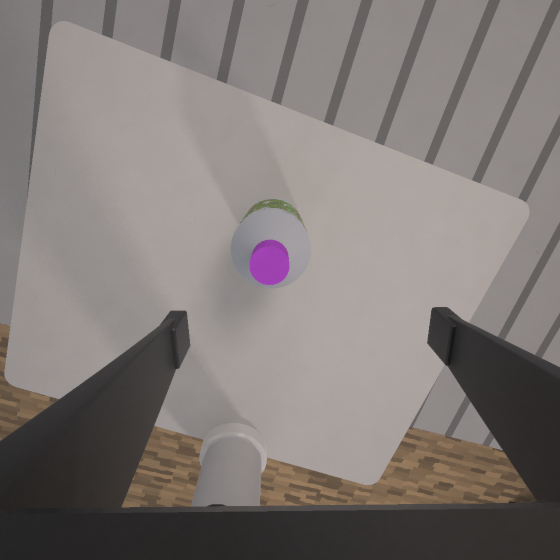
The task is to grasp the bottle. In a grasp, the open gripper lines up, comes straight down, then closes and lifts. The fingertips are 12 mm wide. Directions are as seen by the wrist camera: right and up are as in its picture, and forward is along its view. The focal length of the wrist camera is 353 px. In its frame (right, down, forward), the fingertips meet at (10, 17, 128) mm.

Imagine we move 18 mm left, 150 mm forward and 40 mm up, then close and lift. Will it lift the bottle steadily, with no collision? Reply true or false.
true

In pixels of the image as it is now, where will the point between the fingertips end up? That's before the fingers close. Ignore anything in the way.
(270, 251)
